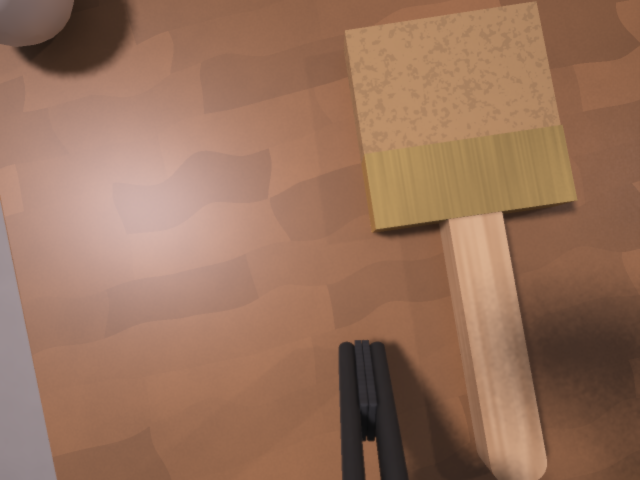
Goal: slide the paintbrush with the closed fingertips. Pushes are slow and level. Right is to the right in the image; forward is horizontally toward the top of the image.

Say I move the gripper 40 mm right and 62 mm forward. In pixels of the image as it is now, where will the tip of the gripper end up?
[475, 174]

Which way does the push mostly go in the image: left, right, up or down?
up

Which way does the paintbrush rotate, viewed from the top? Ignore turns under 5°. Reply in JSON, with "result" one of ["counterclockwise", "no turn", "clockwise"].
{"result": "no turn"}

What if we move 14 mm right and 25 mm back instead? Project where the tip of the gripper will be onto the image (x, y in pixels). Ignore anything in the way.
[404, 434]

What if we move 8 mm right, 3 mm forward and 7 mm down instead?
[380, 344]
